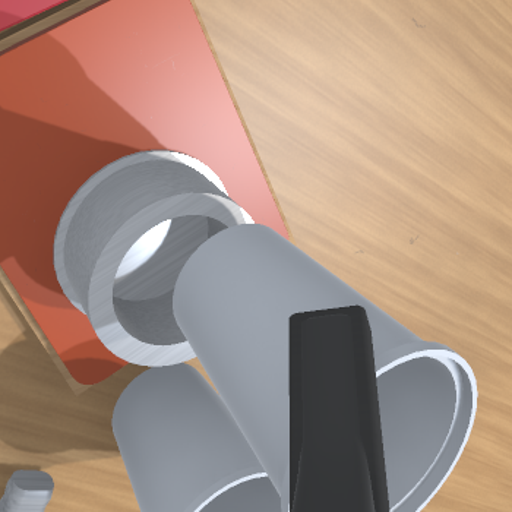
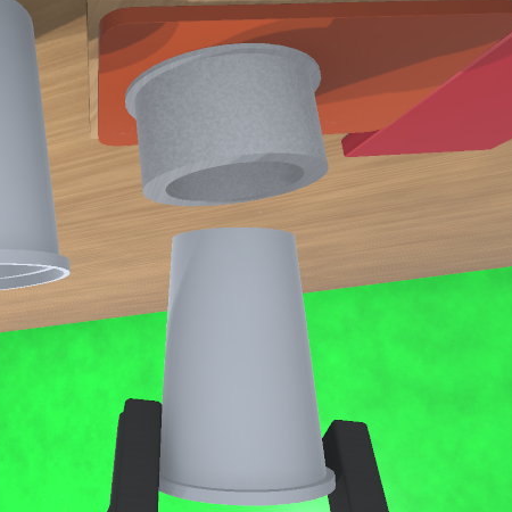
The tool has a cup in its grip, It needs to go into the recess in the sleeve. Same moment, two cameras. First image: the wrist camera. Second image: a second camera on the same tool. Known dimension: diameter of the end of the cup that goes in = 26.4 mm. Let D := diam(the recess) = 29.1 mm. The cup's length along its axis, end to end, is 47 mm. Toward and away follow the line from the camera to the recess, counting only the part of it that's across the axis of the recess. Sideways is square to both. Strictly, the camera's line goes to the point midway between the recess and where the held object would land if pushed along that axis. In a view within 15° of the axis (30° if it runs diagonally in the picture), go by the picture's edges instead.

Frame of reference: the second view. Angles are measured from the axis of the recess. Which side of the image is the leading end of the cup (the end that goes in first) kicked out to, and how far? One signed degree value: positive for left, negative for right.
-6°

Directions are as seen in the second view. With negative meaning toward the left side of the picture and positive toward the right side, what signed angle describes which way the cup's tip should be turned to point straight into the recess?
-6°

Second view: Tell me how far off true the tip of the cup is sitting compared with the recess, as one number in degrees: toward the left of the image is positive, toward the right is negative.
-6°

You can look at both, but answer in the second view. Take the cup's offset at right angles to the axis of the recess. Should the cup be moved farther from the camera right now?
No

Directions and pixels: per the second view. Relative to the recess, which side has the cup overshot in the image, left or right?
Left

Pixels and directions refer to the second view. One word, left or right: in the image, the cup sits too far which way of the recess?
left

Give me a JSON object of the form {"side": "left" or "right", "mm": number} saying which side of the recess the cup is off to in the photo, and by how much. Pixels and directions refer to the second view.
{"side": "left", "mm": 1.9}
